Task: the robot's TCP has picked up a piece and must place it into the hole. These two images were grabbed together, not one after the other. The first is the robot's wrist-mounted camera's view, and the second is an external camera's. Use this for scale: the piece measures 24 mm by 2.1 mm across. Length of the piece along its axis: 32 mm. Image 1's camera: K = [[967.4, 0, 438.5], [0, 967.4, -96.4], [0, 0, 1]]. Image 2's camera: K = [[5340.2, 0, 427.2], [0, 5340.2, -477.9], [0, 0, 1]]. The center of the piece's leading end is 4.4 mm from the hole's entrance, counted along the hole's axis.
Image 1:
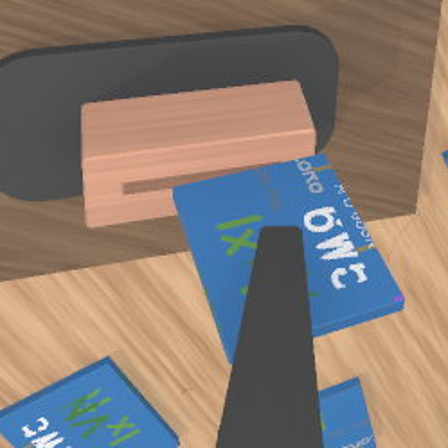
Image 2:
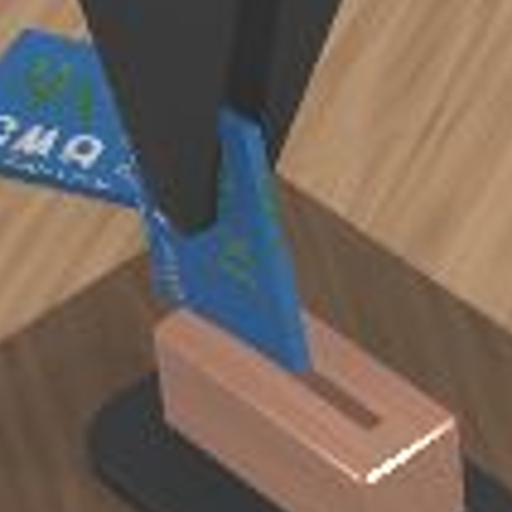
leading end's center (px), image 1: [250, 174]
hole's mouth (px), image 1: [203, 178]
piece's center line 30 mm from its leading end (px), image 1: [315, 319]
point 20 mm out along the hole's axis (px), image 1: [220, 274]
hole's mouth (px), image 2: [302, 371]
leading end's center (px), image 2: [235, 329]
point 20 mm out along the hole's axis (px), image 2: [286, 232]
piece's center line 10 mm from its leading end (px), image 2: [218, 256]
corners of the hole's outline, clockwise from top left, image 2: [221, 325], [238, 313], [385, 418], [368, 430]
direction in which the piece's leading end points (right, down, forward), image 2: [0.17, 0.87, 0.47]
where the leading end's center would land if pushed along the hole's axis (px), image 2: [238, 359]
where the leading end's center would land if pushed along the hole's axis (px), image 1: [245, 155]

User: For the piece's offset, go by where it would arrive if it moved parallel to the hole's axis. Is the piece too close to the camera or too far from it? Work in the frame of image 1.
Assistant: Too close

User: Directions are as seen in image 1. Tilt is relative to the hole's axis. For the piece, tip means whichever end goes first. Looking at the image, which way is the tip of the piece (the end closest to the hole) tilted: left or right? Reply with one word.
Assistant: left
